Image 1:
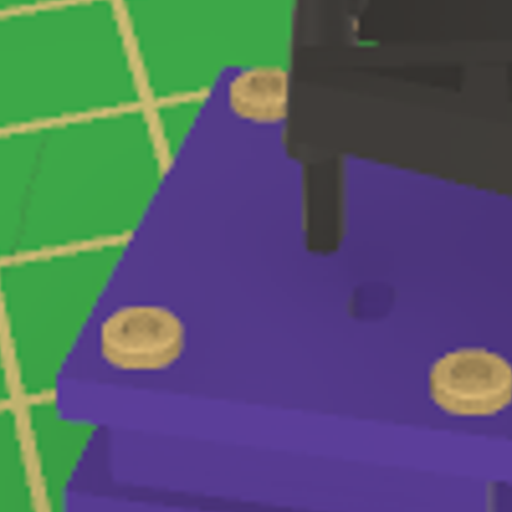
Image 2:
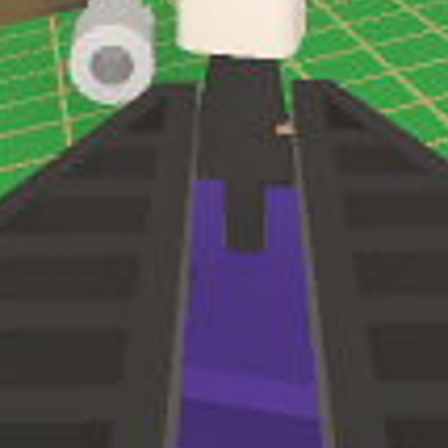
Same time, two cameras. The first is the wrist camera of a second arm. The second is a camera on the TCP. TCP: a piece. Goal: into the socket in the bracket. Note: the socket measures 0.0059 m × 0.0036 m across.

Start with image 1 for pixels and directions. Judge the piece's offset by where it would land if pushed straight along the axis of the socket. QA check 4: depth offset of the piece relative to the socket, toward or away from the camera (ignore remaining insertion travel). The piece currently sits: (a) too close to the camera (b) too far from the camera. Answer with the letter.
b
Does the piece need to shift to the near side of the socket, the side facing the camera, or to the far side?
near
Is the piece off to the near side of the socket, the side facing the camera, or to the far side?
far
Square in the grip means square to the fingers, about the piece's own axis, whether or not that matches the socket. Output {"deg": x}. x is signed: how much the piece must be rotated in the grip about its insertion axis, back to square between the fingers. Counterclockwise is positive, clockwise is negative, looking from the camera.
{"deg": 14}
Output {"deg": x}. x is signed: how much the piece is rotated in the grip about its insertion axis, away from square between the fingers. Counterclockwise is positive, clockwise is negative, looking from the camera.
{"deg": -14}
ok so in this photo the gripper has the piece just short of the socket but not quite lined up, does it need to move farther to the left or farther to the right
farther to the right
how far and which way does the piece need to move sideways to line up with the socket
3.8 mm right
